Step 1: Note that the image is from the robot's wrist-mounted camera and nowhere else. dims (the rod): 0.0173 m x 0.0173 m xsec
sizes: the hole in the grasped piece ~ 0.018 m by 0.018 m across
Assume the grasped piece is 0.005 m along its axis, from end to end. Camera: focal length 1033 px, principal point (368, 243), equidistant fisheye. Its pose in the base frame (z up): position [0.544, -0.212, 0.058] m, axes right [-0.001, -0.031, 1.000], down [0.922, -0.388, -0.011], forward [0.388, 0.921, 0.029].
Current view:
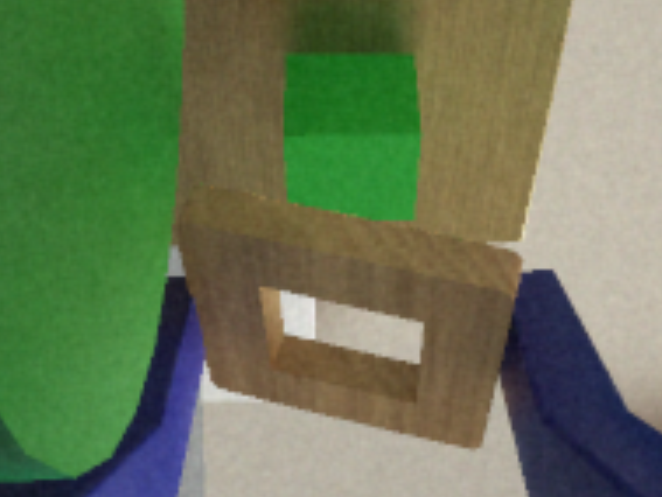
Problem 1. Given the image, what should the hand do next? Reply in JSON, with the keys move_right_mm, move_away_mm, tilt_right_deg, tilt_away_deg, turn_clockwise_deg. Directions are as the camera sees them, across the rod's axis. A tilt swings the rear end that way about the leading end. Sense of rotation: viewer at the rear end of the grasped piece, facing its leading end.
{"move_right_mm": 0.0, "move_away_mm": 3.5, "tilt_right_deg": 16, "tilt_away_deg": 0, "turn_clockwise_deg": 1}

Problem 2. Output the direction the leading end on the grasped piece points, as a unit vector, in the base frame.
[-0.49, 0.83, 0.28]

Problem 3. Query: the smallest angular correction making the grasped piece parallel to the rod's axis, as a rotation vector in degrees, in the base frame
[-14, -8, 0]

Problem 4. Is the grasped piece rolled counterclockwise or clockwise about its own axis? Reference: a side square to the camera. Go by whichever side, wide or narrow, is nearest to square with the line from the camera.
Counterclockwise

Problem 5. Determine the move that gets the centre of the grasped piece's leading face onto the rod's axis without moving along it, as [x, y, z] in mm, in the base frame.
[3.0, 1.8, 0.1]
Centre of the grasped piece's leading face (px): (354, 309)
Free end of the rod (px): (351, 179)
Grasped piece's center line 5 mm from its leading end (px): (342, 345)
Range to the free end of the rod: 13.5 cm
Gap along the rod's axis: 0.0225 m
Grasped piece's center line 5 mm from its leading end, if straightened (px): (355, 346)
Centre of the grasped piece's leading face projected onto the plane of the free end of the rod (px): (351, 162)
